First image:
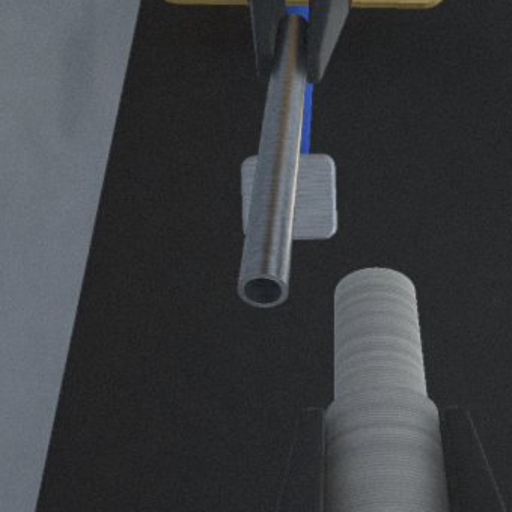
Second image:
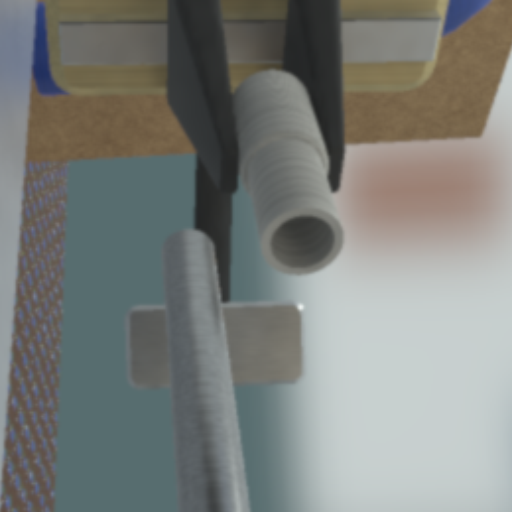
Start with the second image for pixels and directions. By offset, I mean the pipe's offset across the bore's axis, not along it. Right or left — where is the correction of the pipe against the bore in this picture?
Right
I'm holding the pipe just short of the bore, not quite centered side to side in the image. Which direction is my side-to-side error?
Leftward.
